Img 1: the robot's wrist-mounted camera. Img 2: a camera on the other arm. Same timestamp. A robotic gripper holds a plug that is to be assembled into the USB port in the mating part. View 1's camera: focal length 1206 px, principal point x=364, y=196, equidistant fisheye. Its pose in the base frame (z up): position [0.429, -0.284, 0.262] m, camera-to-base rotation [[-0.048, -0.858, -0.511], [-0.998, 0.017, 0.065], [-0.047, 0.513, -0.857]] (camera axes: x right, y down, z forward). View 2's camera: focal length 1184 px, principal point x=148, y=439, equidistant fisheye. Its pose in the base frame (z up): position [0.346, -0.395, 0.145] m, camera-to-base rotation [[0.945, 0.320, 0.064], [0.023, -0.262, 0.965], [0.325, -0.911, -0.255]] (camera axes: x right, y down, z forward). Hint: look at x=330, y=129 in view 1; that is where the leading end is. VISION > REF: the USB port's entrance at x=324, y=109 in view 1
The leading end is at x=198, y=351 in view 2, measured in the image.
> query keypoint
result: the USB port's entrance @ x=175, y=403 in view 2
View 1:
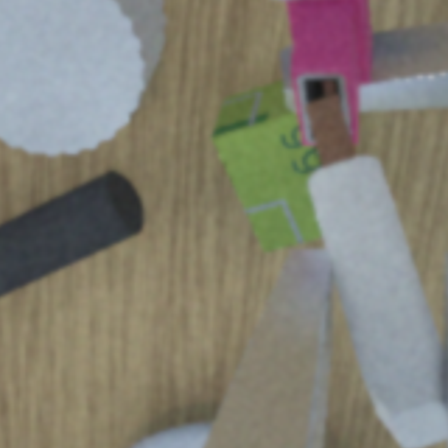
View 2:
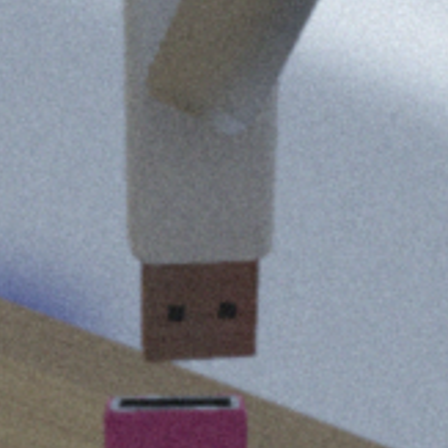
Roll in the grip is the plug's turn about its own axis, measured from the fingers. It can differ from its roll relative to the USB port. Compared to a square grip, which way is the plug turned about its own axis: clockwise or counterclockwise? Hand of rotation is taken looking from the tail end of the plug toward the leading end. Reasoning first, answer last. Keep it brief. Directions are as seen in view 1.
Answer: Across its leading end, its midline runs from x=314, y=134 to x=346, y=124
Square in the fingers, that would run from x=313, y=132 to x=347, y=126
So it's rolled about 11° counterclockwise
Answer: counterclockwise
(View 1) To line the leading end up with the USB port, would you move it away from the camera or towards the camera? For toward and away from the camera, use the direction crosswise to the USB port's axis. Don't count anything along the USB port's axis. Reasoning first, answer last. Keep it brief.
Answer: View 1: leading end at x=330, y=129, USB port at x=324, y=109
View 2: leading end at x=198, y=351, USB port at x=175, y=403
Let g be the gap along the axis, d the offset away from view 1's camera, and s the offset to the right in view 1
s ≈ 0.9 mm
In view 1 it looks 2.5 mm out along the axis: 0.73 g + 0.68 d = 2.5
In view 2 it looks 2.6 mm across the axis (right is positive): -0.99 d - 0.13 s = 2.6
Solving: g = 6.0 mm, d = -2.7 mm
Answer: away
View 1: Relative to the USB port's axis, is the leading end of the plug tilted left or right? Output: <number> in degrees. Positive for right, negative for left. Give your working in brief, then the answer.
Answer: Leading end at x=330, y=129
30 mm back along its center line: x=386, y=310
If it were straight, that would be at x=318, y=321
The difference has a component of 67.0 px right
At about 8.63 px/mm, that's 67.0 / 8.63 = 7.8 mm
Its tail end leans asin(7.8 / 30) = 15° that way, so its leading end points left
Answer: -15
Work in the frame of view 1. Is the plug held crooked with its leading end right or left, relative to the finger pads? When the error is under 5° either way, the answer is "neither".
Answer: left
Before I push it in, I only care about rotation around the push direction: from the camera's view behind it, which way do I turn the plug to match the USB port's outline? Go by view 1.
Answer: Clockwise
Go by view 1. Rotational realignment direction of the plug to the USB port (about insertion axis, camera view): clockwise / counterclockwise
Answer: clockwise
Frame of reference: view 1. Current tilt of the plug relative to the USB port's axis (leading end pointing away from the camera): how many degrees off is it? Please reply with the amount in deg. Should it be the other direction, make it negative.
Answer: 3
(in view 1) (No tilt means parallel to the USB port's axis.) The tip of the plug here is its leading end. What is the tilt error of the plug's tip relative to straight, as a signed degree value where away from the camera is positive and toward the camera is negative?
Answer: +3°
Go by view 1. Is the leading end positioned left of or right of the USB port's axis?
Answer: right
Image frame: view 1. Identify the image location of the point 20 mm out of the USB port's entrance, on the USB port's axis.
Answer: x=317, y=226
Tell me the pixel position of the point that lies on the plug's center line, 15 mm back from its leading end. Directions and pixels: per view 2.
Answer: x=199, y=219
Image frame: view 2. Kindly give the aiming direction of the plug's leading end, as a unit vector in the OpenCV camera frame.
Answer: [0.01, 0.86, 0.51]
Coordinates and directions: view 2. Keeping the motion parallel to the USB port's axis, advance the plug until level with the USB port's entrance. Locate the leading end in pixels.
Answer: x=198, y=405
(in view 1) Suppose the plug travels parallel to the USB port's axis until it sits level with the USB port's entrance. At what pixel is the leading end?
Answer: x=332, y=96
